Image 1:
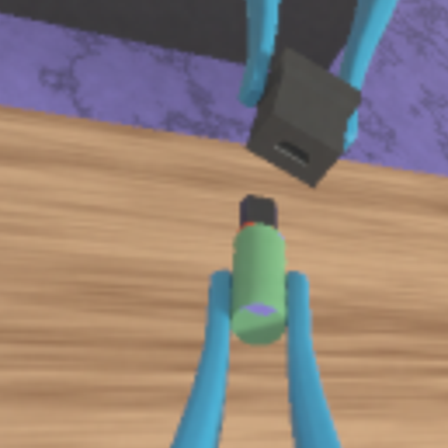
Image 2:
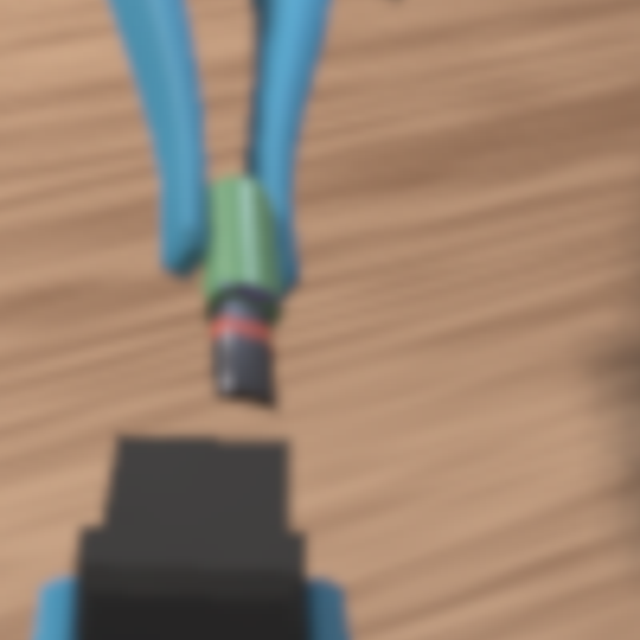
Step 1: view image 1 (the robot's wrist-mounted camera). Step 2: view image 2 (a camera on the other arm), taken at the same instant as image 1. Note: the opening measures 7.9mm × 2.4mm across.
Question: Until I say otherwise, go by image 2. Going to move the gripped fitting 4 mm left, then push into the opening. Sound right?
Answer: No. Tilt the gripped fitting's rear end 5 degrees right and 12 degrees farther from the camera, pivoting on its tip. Roll it 18 degrees clockwise, as seen from its rear end. Then make that move, and guide it straight in.
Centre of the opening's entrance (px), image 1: [293, 151]
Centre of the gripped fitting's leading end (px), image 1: [260, 200]
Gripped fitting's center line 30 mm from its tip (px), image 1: [258, 304]
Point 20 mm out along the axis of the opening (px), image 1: [277, 217]
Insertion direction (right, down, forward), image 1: [0.18, -0.47, 0.86]
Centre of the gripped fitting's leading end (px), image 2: [248, 398]
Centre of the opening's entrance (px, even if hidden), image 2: [203, 487]
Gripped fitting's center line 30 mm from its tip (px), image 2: [238, 225]
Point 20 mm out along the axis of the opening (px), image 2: [212, 380]
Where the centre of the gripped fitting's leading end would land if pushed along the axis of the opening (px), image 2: [244, 494]
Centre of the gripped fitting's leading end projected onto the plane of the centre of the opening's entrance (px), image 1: [275, 144]

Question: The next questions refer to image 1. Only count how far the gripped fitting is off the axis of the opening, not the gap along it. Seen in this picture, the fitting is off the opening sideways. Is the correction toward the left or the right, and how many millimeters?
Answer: Toward the right, 4 mm

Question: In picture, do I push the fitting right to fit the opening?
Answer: Yes

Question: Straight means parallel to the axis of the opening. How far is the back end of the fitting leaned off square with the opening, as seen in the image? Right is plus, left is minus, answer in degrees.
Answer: 8°

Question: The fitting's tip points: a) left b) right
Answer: a
